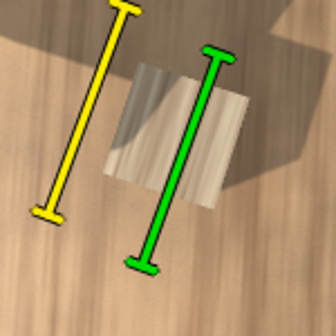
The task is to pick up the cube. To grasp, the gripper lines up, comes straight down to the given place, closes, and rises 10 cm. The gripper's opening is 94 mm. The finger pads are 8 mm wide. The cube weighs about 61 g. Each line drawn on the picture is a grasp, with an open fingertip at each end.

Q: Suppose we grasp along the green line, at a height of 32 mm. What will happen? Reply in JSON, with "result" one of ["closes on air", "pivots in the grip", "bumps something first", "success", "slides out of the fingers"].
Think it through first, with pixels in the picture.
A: Open fingertips: (141, 266) and (218, 54)
Way in: clear.
The fingers overlap it by 15 mm from their tips.
Width at the pads: 46 mm
Once gripped, the pads press on it head-on.
Weight: about 61 g
Center of mass: (173, 134), 6 mm horizontally from the middle of where it's gripped
The pads can hold that.
Answer: {"result": "success"}
